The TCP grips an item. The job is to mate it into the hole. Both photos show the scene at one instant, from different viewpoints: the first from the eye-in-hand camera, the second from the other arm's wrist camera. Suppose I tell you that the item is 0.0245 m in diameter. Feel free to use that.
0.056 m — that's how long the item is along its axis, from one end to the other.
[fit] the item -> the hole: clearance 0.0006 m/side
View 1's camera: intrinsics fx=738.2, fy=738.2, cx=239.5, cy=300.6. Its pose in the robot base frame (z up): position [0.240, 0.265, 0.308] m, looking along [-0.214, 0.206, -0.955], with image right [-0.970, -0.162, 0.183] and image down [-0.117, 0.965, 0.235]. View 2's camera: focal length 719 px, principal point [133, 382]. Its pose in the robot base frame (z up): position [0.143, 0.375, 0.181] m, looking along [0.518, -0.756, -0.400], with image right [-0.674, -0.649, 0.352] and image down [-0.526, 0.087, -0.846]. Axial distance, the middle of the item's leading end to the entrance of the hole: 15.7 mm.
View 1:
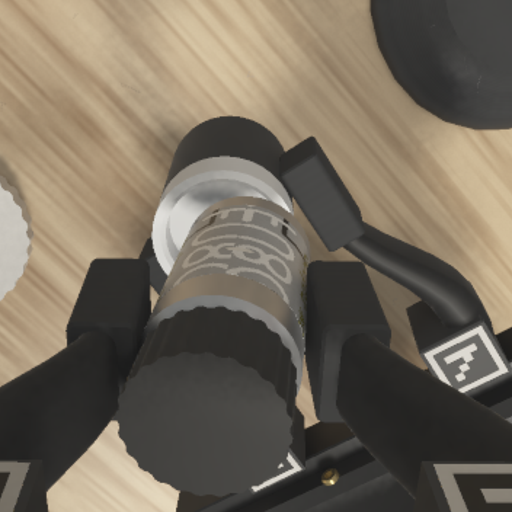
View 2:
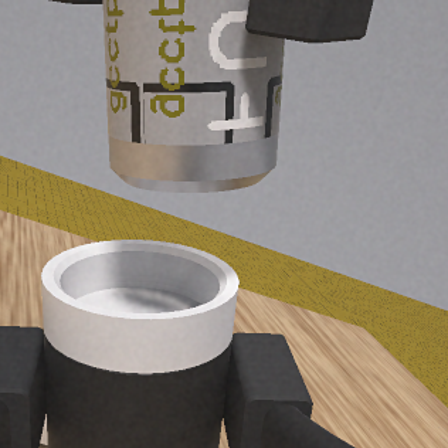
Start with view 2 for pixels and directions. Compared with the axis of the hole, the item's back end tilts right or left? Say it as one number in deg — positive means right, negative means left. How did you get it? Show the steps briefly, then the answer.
Leading end at [192, 177]
20 mm back along its center line: [194, 28]
If it were straight, that would be at [203, 28]
The difference has a component of 9.3 px left
At about 7.39 px/mm, that's 9.3 / 7.39 = 1.3 mm
Its back end leans asin(1.3 / 20) = 4° that way, so its leading end points right
Answer: -4
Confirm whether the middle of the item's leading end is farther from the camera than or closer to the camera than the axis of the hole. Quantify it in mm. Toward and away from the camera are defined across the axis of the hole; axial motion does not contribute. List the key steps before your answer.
View 2: leading end at [192, 177], hole at [140, 274]
View 1: leading end at [248, 251], hole at [223, 239]
Let g be the gap along the axis, d the offset away from view 2's camera, and s the offset to the right in view 2
s ≈ 7.1 mm
In view 2 it looks 14.7 mm out along the axis: 0.92 g + 0.39 d - 0.01 s = 14.7
In view 1 it looks 2.0 mm out along the axis: 0.42 g - 0.72 d - 0.55 s = 2.0
Solving: g = 15.7 mm, d = 0.9 mm
Answer: 0.9 mm farther
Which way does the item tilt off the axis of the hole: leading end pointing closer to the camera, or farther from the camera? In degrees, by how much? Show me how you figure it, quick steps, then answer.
If it were straight, the item would be seen about 74° from end-on
It's seen about 78° from end-on
Its back end leans 78 - 74 = 4° farther from the camera, so its leading end points closer to the camera
Answer: 4° closer
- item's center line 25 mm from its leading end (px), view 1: [232, 313]
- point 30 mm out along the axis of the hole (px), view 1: [216, 308]
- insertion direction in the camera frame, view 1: [0.02, -0.49, 0.87]
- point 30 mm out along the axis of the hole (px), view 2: [148, 72]
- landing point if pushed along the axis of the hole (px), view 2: [184, 274]
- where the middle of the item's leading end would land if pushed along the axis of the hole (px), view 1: [249, 220]
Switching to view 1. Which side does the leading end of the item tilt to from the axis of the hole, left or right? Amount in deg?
5° right
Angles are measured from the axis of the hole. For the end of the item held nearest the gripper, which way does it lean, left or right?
left
